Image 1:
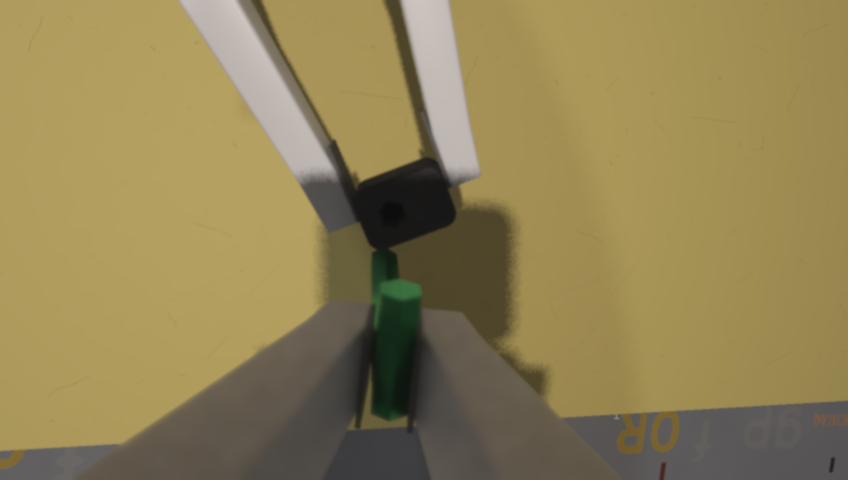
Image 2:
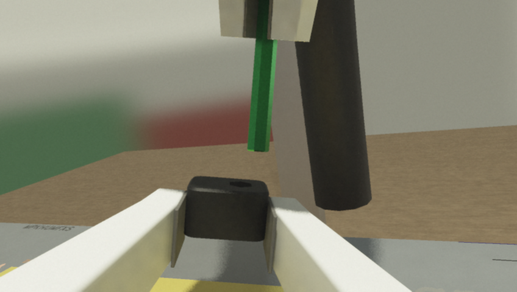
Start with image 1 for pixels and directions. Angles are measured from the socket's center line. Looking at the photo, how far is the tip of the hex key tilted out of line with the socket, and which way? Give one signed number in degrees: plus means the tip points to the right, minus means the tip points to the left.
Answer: -3°
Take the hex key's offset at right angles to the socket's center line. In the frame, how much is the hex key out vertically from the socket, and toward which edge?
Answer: 9.6 mm, toward the bottom edge
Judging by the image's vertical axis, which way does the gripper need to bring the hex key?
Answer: Up
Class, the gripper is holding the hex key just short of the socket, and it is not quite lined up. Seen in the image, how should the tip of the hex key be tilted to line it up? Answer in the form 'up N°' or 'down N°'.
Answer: down 7°
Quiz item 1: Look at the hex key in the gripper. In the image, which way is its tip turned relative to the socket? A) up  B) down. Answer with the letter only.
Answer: A
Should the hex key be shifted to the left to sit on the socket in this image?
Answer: No
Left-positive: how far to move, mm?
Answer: -2.2 mm
